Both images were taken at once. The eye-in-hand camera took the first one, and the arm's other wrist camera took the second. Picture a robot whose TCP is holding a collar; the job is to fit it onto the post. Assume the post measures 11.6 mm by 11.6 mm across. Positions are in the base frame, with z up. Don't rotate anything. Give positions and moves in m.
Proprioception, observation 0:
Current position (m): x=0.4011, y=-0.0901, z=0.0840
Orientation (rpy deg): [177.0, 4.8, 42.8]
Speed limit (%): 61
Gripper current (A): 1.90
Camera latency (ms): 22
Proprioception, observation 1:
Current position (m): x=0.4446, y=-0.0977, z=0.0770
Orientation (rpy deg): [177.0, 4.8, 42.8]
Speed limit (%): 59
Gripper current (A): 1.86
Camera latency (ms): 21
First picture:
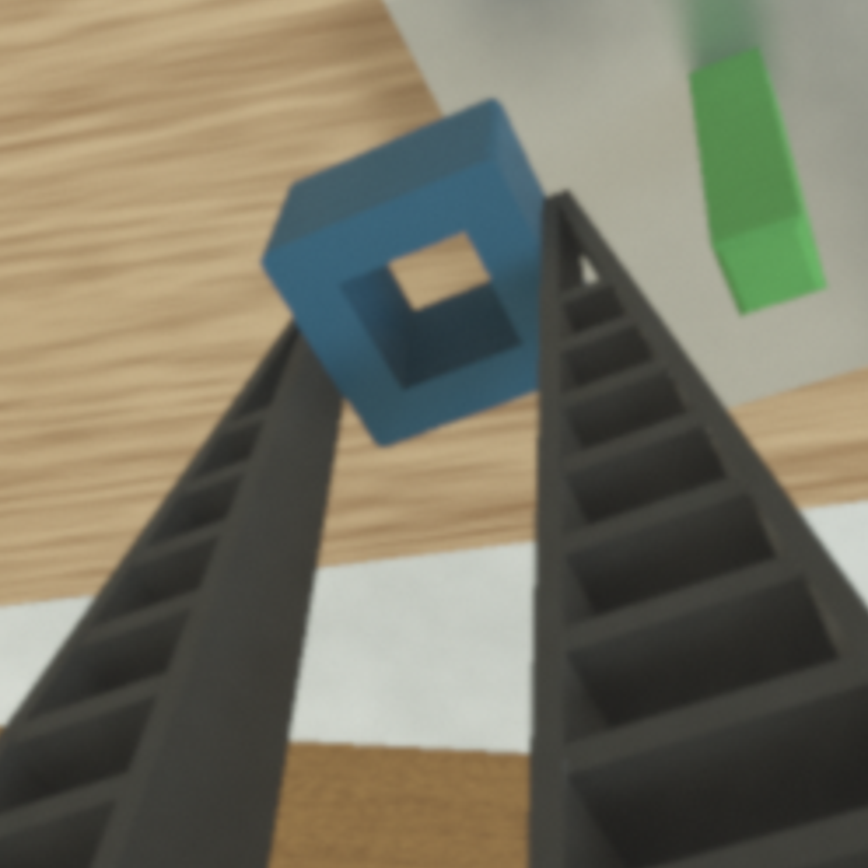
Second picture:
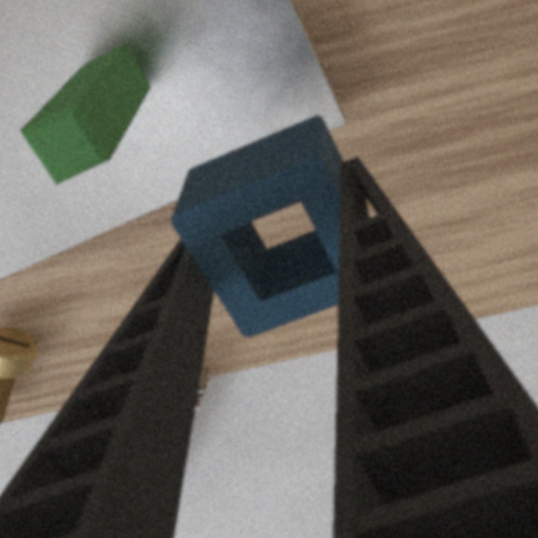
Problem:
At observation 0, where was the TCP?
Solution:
x=0.4011, y=-0.0901, z=0.0840
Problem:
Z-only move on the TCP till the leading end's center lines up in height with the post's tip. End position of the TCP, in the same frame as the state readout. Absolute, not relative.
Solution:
x=0.4446, y=-0.0977, z=0.0690
